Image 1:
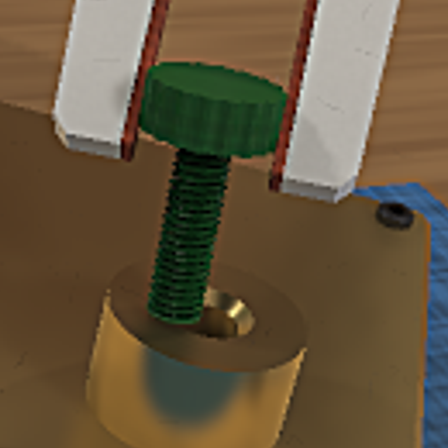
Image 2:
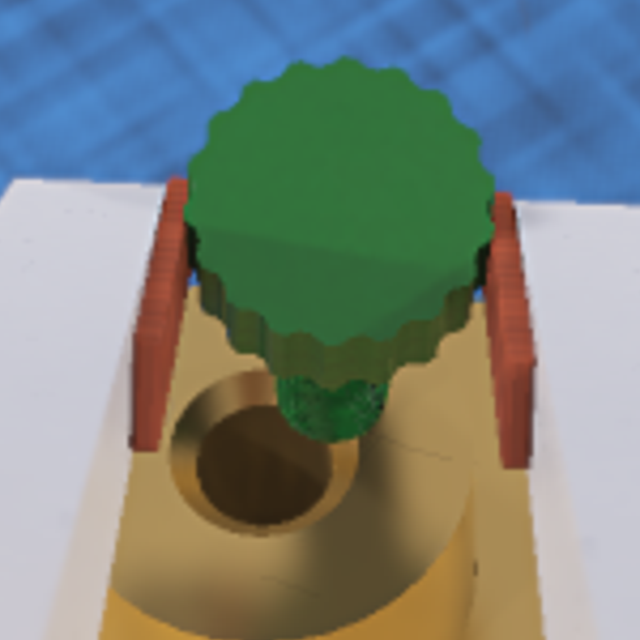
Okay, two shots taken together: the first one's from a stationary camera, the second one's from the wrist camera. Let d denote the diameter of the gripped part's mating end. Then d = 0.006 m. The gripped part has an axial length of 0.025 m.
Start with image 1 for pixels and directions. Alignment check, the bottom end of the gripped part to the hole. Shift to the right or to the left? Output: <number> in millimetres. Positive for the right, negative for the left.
+3

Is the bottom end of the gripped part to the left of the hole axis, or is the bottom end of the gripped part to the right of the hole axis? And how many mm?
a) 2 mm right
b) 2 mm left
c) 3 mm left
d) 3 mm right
c

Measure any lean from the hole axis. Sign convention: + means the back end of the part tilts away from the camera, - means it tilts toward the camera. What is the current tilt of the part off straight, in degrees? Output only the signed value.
+10

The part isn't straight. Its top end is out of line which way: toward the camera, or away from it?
away

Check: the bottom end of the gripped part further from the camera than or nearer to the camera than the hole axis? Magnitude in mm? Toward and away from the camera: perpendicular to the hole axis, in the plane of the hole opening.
Nearer, 3 mm

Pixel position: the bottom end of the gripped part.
[173, 313]

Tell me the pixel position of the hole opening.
[208, 312]

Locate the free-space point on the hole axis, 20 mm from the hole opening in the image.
[251, 148]

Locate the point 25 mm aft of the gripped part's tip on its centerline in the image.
[216, 85]

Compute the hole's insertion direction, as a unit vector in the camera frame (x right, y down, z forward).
[-0.20, 0.86, 0.46]

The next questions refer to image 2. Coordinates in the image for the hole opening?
[263, 451]

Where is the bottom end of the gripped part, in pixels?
[332, 391]

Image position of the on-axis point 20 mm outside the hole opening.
[239, 238]

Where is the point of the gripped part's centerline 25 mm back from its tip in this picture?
[339, 200]

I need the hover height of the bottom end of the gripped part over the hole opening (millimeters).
1 mm

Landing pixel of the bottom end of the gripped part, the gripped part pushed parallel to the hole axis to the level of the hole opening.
[332, 397]

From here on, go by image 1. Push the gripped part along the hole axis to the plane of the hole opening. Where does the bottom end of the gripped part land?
[171, 319]

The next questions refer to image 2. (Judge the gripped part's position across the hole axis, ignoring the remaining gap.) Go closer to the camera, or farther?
Closer.

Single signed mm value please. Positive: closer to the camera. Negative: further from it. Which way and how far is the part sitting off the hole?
-3
